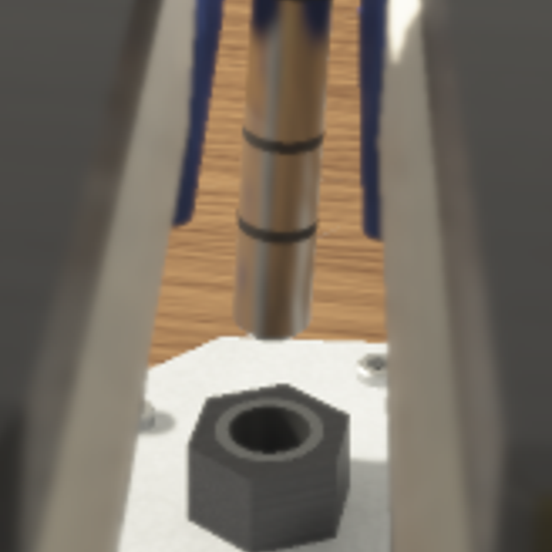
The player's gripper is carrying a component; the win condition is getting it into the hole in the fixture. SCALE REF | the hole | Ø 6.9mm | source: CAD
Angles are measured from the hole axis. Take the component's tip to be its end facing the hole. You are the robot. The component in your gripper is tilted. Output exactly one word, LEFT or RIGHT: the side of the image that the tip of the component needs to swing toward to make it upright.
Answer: RIGHT

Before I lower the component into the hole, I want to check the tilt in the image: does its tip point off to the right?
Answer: No

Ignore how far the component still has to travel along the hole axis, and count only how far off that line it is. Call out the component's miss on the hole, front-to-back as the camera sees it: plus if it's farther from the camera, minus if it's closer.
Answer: -3.3 mm

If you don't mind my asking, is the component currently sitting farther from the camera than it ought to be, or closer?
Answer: closer

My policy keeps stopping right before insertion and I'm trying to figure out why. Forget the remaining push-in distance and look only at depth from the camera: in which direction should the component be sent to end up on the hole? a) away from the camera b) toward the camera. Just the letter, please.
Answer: a
